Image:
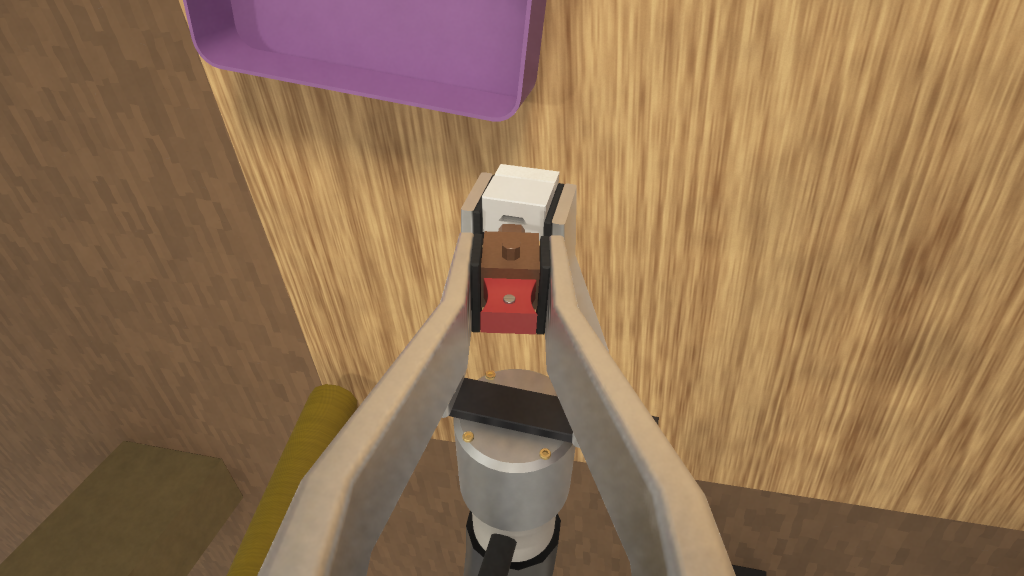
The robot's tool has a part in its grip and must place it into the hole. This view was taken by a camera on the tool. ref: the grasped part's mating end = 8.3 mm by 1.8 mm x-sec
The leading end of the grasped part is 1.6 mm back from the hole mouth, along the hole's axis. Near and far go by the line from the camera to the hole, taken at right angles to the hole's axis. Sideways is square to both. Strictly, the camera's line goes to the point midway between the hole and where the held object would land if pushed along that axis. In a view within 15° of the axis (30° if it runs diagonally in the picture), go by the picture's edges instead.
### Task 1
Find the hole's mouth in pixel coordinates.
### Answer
(512, 219)
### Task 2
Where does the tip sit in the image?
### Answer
(511, 226)
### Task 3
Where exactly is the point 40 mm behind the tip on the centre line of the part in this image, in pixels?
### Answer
(508, 312)
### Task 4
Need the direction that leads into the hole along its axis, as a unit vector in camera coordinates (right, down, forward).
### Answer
[0.25, -0.60, 0.76]
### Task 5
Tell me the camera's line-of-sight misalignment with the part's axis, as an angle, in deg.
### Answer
33°
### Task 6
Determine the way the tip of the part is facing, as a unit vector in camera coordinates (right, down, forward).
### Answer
[0.03, -0.63, 0.78]
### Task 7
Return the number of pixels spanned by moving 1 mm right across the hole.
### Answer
3.2
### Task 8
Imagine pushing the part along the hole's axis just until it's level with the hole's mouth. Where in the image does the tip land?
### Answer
(513, 223)
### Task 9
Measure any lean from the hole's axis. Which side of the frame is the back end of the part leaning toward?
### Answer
Right
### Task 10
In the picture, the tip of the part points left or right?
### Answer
left
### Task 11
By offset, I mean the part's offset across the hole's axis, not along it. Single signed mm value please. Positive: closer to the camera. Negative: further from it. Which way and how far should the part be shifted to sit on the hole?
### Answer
1.4
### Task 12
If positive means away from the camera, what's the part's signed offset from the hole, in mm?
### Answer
+1.4 mm
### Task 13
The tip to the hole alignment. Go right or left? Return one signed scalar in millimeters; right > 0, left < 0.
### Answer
-0.6
